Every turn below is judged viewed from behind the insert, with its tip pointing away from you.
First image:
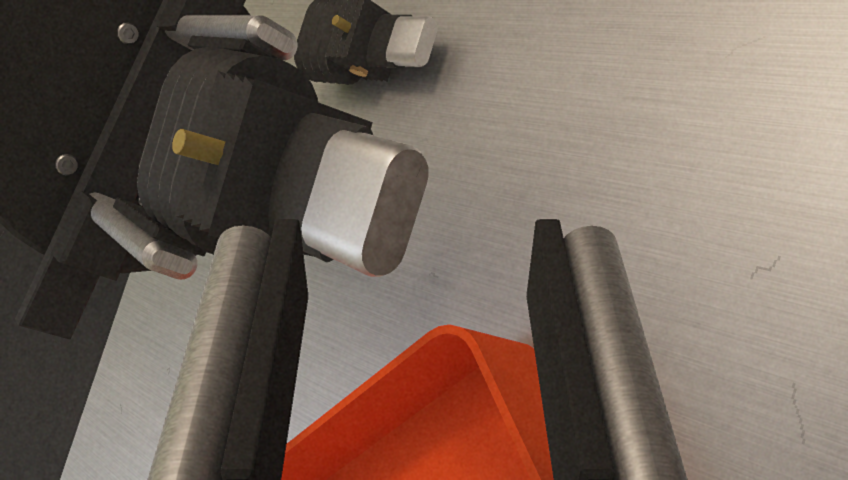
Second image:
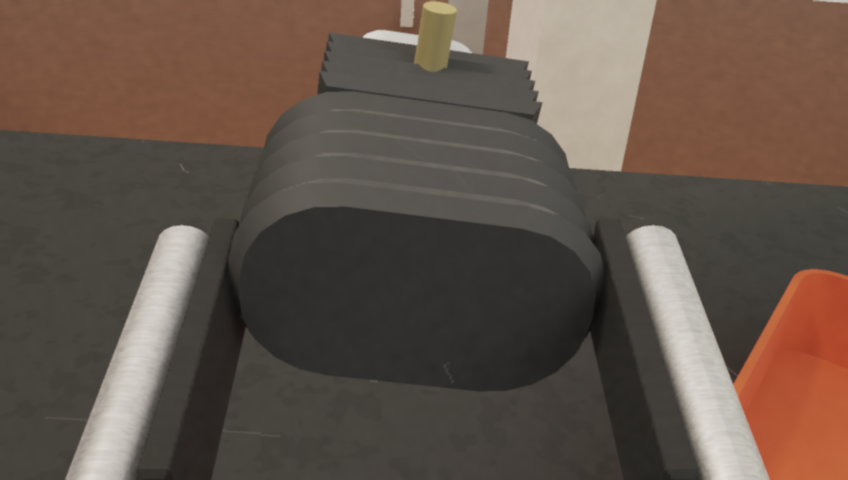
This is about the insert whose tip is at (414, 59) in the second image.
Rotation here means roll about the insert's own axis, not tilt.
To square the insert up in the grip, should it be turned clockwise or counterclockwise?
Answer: counterclockwise
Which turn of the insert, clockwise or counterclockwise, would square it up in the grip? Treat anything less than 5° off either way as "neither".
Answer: counterclockwise
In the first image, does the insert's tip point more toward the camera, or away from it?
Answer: toward
